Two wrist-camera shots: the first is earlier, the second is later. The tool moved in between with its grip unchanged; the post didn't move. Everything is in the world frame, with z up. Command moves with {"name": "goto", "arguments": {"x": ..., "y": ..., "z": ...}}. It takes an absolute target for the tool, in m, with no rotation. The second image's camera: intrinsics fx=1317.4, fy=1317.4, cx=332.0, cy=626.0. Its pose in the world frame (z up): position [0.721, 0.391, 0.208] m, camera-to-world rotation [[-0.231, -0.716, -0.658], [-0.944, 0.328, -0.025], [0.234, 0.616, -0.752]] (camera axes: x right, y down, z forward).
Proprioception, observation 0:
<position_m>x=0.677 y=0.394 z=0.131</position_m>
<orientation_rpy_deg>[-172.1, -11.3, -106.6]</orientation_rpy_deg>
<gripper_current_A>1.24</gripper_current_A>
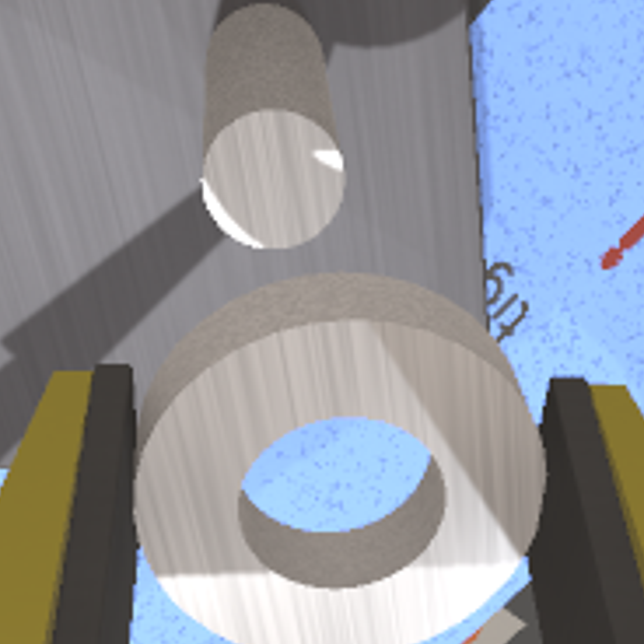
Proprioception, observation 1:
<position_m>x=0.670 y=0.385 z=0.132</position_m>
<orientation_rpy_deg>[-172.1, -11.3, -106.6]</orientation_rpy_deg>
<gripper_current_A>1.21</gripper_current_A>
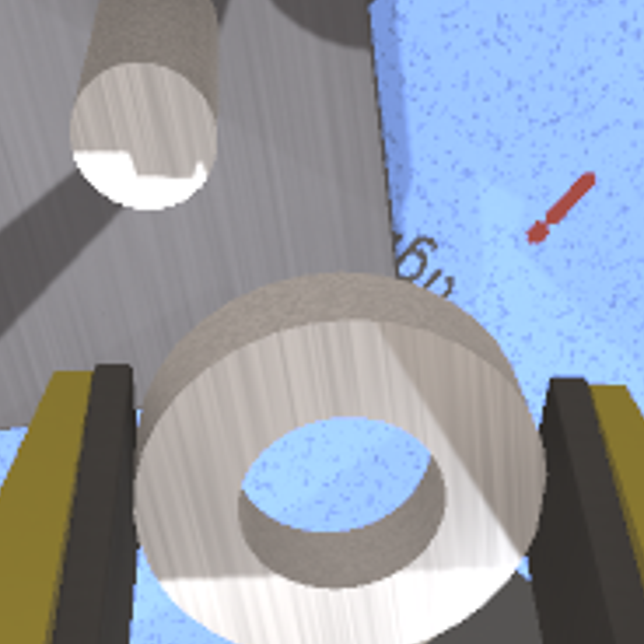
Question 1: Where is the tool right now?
x=0.670 y=0.385 z=0.132

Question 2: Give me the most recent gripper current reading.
1.21 A

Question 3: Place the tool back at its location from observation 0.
{"name": "goto", "arguments": {"x": 0.677, "y": 0.394, "z": 0.131}}
